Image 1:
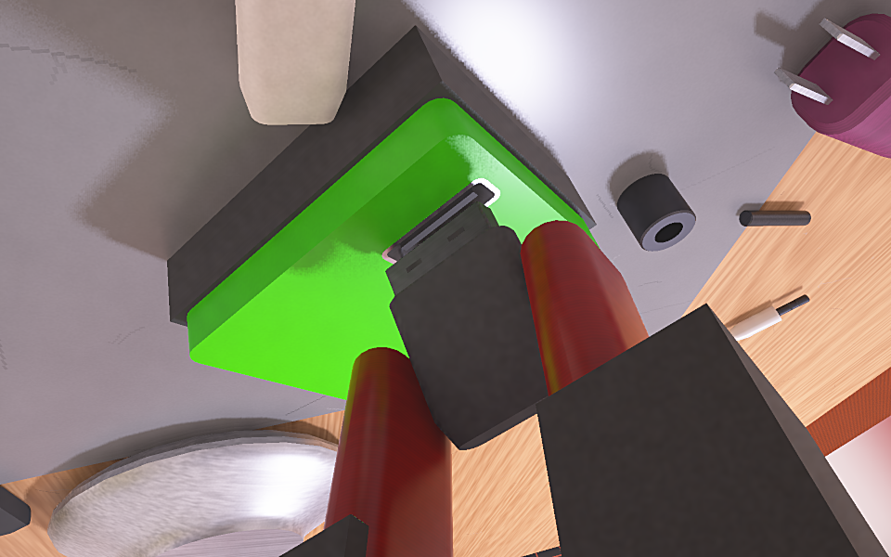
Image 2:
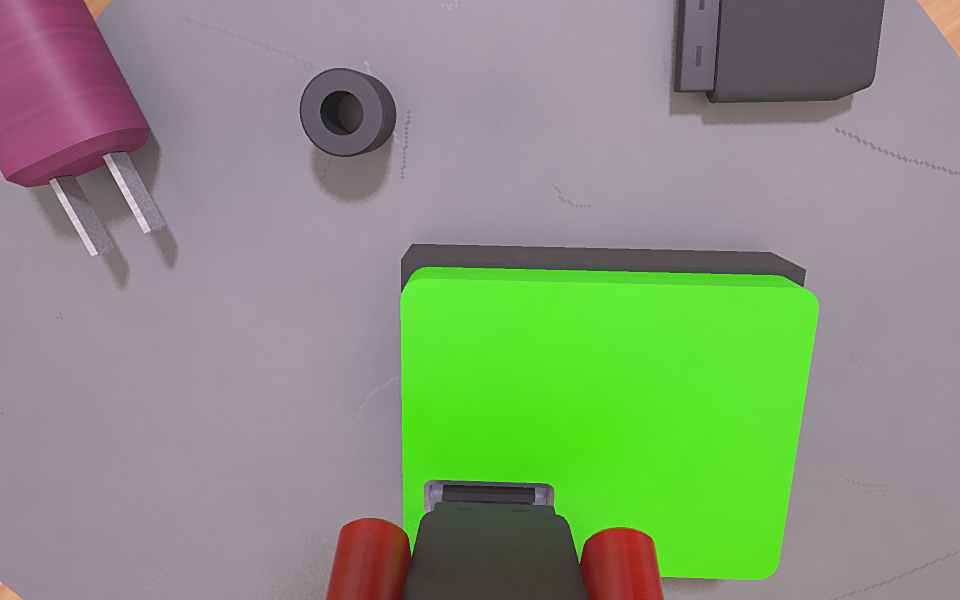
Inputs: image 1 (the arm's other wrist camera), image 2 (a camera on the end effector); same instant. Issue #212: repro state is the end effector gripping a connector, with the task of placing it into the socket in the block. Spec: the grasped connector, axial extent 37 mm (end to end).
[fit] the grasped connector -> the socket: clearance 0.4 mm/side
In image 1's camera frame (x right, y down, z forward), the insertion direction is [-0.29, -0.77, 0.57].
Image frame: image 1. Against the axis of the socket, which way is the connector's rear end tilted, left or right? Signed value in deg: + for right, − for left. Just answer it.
3
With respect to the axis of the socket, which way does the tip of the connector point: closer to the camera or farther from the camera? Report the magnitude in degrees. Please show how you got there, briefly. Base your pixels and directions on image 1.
If it were straight, the connector would be seen about 52° from end-on
It's seen about 60° from end-on
Its rear end leans 60 - 52 = 8° farther from the camera, so its tip points closer to the camera
So: closer, 8 deg
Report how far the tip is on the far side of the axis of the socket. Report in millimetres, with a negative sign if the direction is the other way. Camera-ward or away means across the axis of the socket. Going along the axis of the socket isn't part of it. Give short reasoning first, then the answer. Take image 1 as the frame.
Image 1: tip at (436, 240), socket at (439, 225)
Image 2: tip at (494, 516), socket at (488, 499)
Let g be the gap along the axis, d the offset away from image 1's camera, and s the offset to the right in image 1
s ≈ -1.7 mm
In image 1 it looks 2.4 mm out along the axis: 0.78 g + 0.63 d + 0.01 s = 2.4
In image 2 it looks 3.1 mm out along the axis: 0.53 g - 0.77 d - 0.36 s = 3.1
Solving: g = 3.7 mm, d = -0.7 mm
So: -0.7
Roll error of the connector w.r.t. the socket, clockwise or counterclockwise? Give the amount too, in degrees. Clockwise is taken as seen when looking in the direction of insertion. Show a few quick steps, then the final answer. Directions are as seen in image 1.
Across its tip, its midline runs from (391, 273) to (484, 204)
Matched to the socket, that would run from (391, 273) to (484, 204)
So it's rolled about 0°
So: 0 deg
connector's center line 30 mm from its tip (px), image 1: (500, 379)
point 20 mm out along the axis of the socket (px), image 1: (471, 306)
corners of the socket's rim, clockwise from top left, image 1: (384, 254), (479, 180), (497, 194), (404, 265)
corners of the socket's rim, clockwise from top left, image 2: (428, 483), (549, 487), (548, 515), (428, 511)
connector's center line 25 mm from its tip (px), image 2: (494, 584)
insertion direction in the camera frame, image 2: [0.03, -0.26, 0.96]
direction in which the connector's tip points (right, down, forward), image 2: [0.02, -0.12, 0.99]
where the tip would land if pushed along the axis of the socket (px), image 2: (494, 505)
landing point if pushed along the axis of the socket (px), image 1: (431, 226)
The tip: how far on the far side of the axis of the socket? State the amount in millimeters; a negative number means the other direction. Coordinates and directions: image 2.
1.4
